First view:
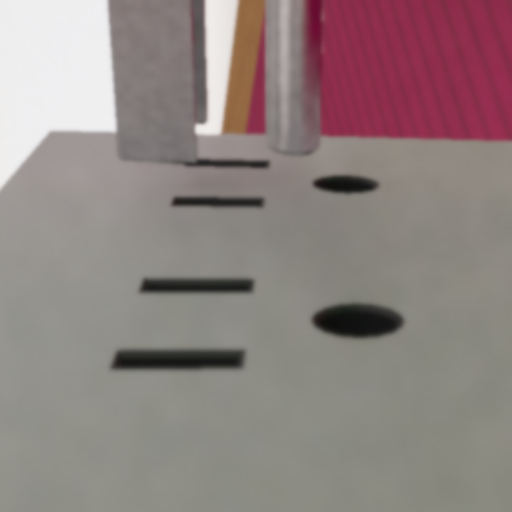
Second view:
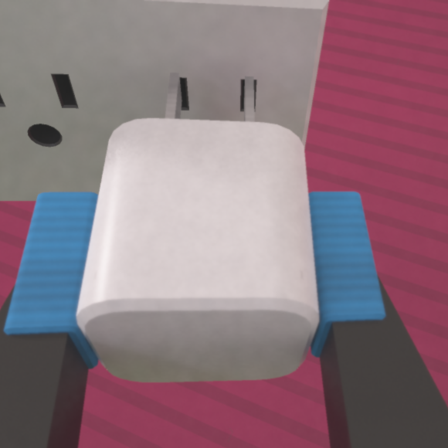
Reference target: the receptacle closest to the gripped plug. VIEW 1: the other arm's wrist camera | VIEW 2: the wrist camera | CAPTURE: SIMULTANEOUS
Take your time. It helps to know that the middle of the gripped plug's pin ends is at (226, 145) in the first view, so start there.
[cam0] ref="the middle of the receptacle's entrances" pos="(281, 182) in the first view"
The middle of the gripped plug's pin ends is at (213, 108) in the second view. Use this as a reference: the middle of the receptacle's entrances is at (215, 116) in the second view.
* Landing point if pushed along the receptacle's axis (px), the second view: (213, 96)
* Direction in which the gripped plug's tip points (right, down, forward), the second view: [-0.06, -0.84, 0.54]
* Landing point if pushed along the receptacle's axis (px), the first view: (228, 182)
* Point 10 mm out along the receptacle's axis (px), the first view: (276, 67)
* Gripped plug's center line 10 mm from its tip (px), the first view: (223, 25)
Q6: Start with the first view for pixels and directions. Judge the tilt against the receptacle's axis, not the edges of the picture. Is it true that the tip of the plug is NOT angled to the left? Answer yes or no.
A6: no
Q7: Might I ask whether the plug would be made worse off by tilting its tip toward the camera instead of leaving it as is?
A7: No
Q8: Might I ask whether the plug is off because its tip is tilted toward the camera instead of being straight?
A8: No
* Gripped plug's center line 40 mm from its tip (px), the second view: (205, 305)
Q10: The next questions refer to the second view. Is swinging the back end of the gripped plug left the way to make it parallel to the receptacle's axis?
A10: No
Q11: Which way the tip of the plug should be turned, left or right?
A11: It should be turned to the left.
